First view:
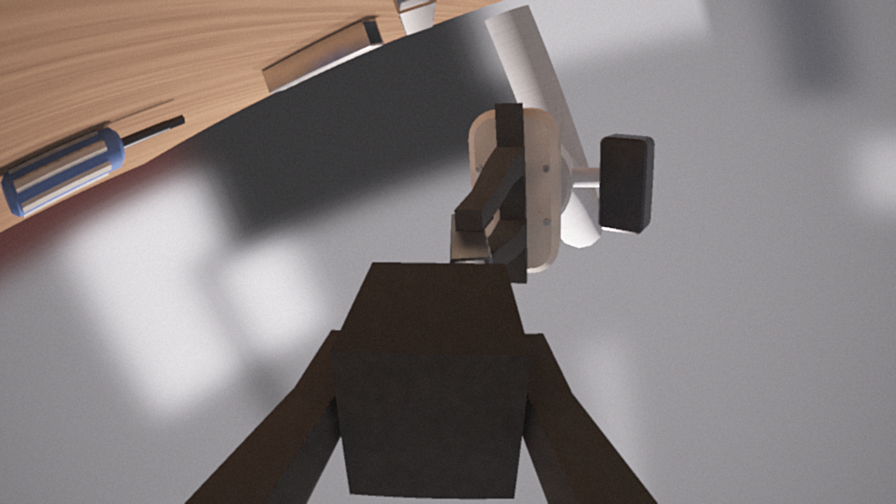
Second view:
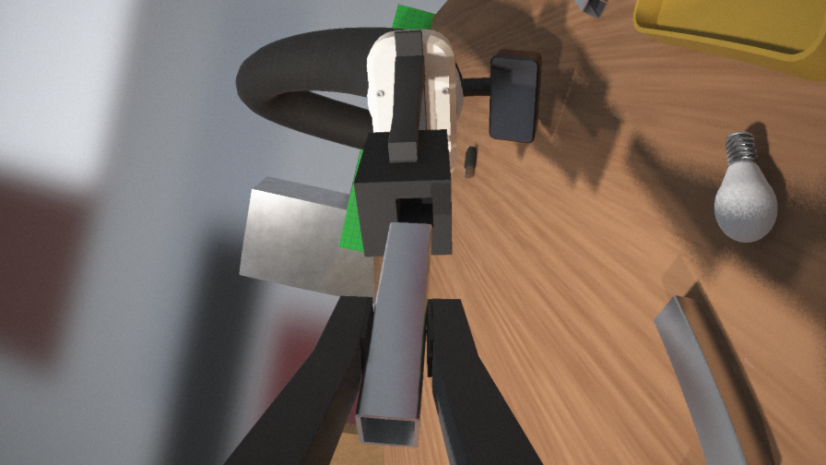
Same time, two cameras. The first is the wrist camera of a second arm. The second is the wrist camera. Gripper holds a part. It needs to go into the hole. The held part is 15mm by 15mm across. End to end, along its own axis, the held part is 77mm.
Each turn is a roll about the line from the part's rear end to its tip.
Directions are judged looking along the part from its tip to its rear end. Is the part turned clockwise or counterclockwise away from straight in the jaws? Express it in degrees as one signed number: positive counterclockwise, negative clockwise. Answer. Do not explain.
0
